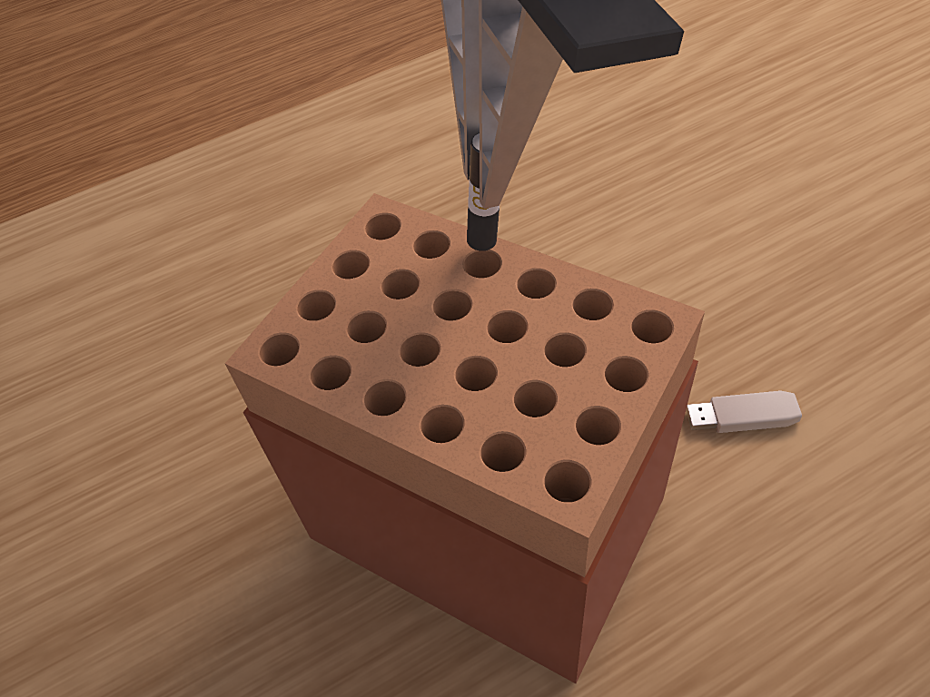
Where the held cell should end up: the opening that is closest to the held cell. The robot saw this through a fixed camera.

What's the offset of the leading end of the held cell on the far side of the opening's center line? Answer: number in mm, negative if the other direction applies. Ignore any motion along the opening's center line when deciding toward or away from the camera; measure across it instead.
+6

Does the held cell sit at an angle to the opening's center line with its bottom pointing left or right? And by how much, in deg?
5.8° left

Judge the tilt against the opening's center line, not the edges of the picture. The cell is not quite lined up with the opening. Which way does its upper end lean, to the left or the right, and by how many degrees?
To the right, 5.8°

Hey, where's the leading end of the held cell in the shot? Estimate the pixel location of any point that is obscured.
[481, 240]

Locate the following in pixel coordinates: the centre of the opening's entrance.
[482, 263]

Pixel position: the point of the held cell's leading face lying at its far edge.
[480, 230]

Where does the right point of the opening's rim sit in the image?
[500, 261]

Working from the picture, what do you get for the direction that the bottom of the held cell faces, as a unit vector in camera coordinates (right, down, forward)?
[-0.03, 0.58, 0.81]

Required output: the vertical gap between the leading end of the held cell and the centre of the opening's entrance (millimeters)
5

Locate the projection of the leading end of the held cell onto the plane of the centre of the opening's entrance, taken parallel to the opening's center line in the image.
[482, 250]

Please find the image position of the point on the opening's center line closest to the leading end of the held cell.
[481, 253]

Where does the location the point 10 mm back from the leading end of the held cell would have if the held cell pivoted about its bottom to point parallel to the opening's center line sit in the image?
[479, 219]

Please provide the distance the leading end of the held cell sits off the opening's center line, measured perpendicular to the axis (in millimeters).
6

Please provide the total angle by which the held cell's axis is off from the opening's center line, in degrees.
6.0
